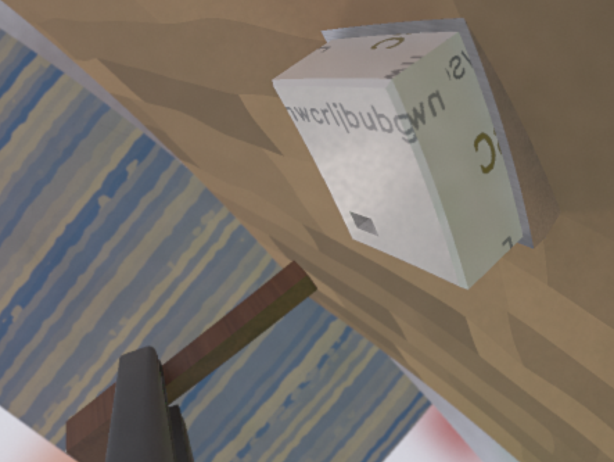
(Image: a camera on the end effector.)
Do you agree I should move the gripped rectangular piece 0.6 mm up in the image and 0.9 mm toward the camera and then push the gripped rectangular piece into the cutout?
No. That move goes the wrong way. Tilt the gripped rectangular piece's back end 13 degrees toward the camera, pivoting on its tip. Move the gripped rectangular piece 0.6 mm up in the image and 0.9 mm away from the camera. Then slide it straight in.
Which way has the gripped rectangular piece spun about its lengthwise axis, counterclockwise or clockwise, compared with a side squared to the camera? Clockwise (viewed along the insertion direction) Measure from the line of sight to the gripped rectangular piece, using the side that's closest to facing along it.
Clockwise
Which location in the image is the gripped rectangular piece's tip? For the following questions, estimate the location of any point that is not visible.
[306, 273]
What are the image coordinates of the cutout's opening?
[364, 223]
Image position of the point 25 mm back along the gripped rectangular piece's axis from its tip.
[217, 344]
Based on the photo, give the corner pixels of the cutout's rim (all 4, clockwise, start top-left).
[349, 211], [371, 218], [379, 236], [357, 228]
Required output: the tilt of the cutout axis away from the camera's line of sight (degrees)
66 degrees
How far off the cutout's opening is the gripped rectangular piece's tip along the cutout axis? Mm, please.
18.8 mm
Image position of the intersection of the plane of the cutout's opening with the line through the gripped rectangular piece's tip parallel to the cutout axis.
[366, 224]
